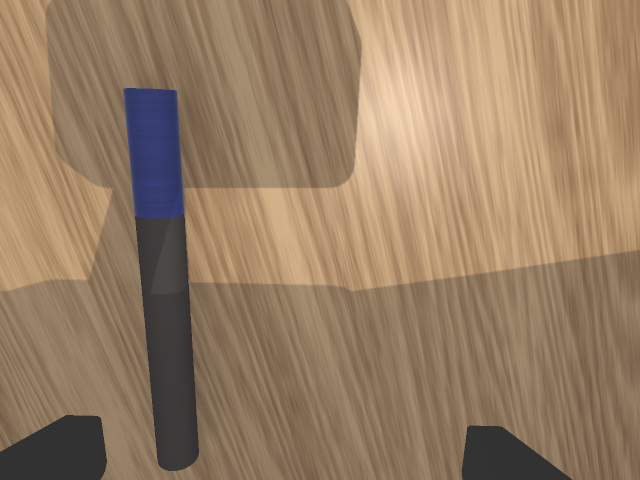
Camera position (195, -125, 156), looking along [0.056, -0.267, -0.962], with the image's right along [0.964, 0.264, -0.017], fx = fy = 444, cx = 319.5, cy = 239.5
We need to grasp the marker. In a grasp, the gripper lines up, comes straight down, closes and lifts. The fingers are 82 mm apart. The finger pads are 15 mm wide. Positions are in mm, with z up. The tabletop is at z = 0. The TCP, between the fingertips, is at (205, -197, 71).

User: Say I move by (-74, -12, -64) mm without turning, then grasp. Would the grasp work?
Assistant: Yes.

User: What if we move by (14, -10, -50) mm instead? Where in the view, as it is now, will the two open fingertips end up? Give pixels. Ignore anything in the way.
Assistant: (210, 371) and (449, 377)

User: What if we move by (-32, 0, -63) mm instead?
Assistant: (101, 295) and (328, 301)
